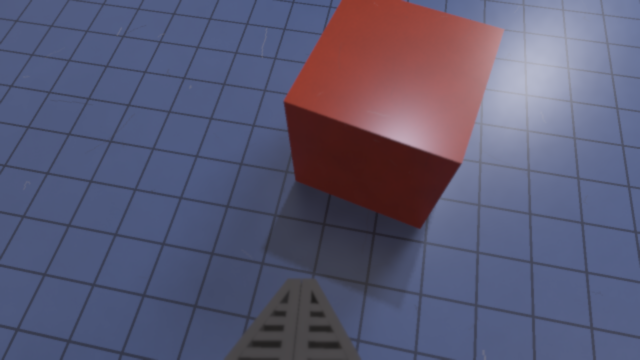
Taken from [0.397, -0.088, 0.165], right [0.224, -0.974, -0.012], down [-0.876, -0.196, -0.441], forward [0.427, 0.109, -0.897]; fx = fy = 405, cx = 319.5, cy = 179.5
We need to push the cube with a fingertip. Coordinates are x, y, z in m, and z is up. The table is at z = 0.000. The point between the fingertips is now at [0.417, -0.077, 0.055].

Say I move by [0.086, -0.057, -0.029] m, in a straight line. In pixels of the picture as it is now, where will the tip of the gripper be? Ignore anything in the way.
[492, 124]

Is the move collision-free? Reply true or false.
false

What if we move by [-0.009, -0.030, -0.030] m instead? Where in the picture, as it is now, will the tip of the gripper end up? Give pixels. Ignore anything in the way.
[390, 355]

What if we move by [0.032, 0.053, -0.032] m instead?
[194, 191]
